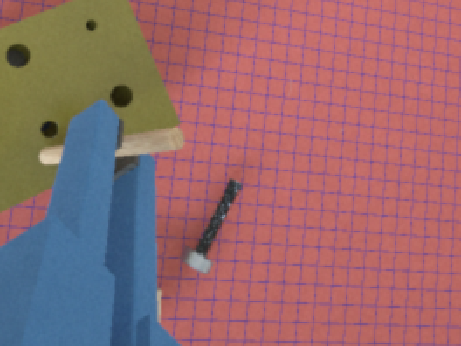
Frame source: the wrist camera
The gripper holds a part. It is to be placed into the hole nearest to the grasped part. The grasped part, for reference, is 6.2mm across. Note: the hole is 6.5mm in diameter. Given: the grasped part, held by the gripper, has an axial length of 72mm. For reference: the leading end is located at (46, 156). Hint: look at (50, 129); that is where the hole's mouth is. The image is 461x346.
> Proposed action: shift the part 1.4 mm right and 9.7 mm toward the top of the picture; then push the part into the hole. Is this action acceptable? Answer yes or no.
No. Tilt the part's rear end 24.8° left and 8.8° toward the bottom of the picture, pivoting on its leading end. Then make that move, and push it straight in.
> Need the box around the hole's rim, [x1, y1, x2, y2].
[41, 120, 58, 138]
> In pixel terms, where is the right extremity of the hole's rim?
(58, 129)
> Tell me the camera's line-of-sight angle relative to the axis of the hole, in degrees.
6.8°
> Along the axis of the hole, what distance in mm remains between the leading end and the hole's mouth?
Unclear from nearly end-on: probably 0 to 6 mm. A side view would help.
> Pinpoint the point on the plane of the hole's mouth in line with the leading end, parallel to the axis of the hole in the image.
(45, 155)
